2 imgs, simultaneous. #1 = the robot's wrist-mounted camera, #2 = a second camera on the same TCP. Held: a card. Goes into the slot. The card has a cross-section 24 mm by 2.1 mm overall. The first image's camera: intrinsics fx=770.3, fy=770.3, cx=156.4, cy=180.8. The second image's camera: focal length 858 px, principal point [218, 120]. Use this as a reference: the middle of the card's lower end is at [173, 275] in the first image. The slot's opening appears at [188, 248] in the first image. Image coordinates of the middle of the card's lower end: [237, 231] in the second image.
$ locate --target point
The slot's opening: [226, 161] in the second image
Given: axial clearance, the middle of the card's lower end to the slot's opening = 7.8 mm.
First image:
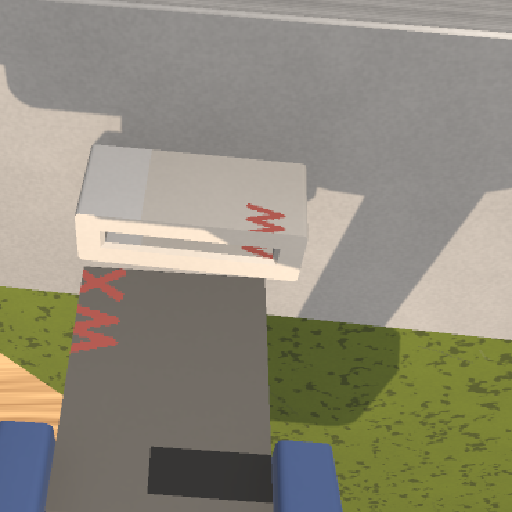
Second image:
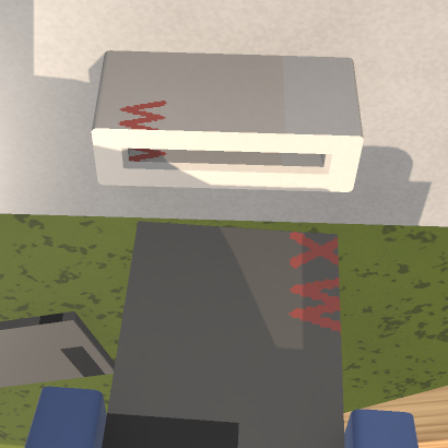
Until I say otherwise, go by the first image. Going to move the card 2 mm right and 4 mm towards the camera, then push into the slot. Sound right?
No. That move goes the wrong way. Swing the card's back end 3° left, pivoting on its leading end. Move the card 2 mm right and 4 mm away from the camera. Then push it straight in.
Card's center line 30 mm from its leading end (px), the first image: [159, 504]
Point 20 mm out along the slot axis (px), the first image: [175, 374]
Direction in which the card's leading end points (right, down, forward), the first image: [0.07, -0.73, 0.68]
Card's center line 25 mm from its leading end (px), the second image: [224, 434]
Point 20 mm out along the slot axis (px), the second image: [223, 302]
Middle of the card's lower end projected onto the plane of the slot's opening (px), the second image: [237, 181]
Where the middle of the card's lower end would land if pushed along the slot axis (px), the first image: [179, 230]
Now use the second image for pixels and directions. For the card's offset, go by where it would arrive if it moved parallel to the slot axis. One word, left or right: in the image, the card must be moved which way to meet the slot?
left
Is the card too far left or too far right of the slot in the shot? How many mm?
Right, 1 mm
